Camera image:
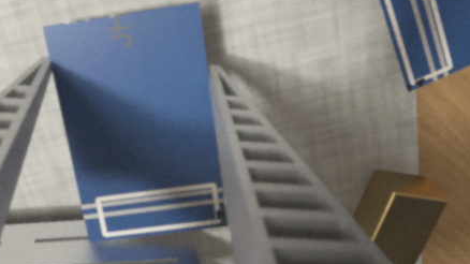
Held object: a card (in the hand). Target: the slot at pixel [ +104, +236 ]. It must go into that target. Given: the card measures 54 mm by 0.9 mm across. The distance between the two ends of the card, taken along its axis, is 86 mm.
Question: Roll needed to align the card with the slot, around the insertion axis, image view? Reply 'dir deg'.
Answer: ccw 3
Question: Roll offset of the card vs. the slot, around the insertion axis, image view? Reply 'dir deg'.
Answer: cw 3
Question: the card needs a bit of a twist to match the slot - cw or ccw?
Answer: ccw
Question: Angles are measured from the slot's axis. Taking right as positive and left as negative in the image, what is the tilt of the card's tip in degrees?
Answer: 6°
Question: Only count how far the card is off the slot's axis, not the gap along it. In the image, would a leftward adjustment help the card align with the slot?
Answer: Yes
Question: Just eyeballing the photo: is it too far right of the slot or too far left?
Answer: It's too far right.
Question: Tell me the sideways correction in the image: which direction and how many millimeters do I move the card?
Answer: Left, 20.9 mm
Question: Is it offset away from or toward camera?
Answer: Toward
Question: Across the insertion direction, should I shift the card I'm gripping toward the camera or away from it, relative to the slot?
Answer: I should shift it away from the camera.
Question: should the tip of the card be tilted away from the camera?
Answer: yes
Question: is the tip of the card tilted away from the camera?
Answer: no
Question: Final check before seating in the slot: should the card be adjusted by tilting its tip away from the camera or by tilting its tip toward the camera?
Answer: It should be adjusted by tilting its tip 8° away from the camera.
